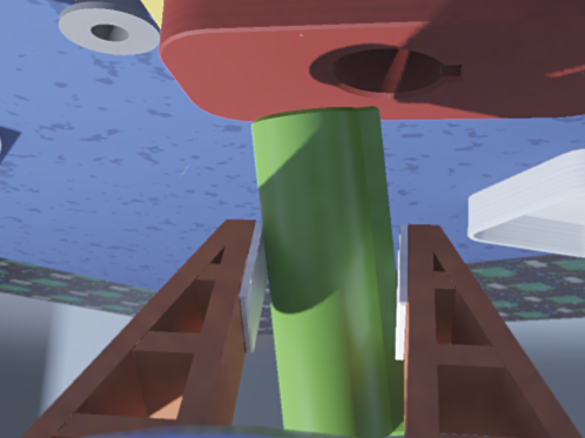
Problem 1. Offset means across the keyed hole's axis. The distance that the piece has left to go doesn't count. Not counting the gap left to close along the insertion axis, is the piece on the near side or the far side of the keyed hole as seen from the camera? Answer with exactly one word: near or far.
near
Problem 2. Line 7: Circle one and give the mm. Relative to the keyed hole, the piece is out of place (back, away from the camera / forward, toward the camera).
Forward, toward the camera, 3.7 mm
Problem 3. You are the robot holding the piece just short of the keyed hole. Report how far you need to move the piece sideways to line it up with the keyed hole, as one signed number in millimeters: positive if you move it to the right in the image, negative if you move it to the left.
+11.5 mm
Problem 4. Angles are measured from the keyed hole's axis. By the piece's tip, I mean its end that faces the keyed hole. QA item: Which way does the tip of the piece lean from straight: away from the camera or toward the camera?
The tip leans 16° toward the camera.
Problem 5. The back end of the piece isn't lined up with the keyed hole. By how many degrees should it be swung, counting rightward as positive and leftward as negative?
-9°
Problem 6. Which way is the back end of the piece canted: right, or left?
It's canted right.
